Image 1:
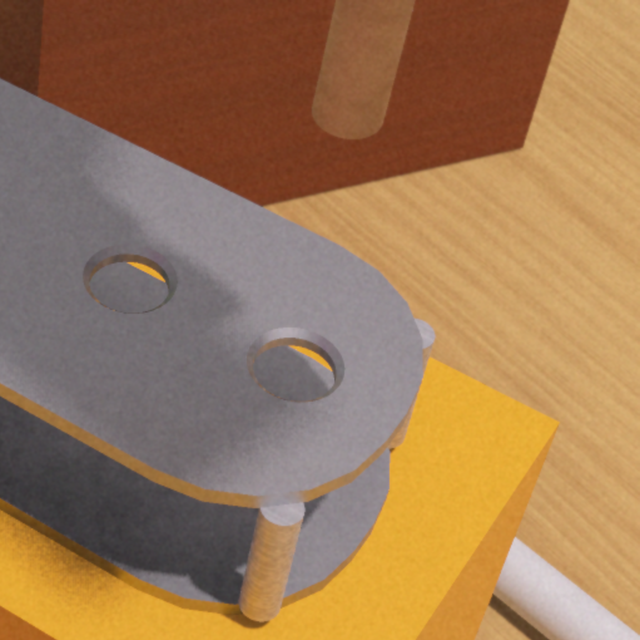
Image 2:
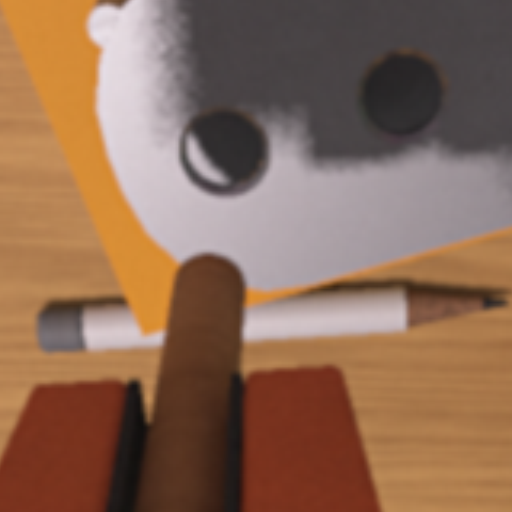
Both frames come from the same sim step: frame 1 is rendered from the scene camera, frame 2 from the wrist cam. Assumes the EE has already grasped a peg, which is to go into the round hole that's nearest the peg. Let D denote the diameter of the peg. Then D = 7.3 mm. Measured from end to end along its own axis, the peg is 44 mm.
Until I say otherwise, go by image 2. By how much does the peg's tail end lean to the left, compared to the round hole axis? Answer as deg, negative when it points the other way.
1
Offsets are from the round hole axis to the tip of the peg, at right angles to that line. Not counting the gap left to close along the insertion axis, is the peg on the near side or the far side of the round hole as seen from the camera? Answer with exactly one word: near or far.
near
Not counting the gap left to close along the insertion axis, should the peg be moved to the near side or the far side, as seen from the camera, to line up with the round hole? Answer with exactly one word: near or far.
far
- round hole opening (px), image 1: x=295, y=364
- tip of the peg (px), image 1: x=347, y=114
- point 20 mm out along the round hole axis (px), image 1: x=322, y=245
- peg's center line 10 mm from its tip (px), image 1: x=366, y=38
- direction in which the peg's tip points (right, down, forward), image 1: [-0.05, 0.65, 0.76]
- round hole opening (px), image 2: x=224, y=152
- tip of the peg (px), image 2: x=209, y=287
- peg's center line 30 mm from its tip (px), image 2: x=190, y=454
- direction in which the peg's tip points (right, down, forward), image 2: [-0.01, -0.63, 0.78]
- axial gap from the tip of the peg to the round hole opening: 39.7 mm
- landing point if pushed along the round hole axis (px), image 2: x=223, y=145
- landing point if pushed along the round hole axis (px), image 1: x=291, y=368
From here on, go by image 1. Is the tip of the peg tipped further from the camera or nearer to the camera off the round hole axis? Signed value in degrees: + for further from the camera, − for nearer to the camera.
0
